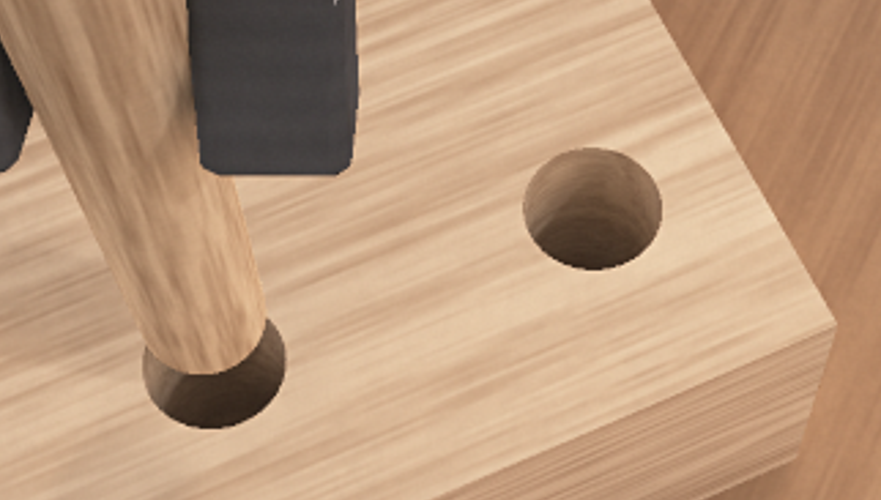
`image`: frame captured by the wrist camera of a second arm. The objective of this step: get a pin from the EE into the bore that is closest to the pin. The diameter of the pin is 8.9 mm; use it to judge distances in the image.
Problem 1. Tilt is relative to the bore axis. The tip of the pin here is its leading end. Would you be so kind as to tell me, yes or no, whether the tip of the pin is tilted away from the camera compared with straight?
Yes
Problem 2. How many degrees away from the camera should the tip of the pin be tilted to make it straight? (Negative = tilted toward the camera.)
-11°
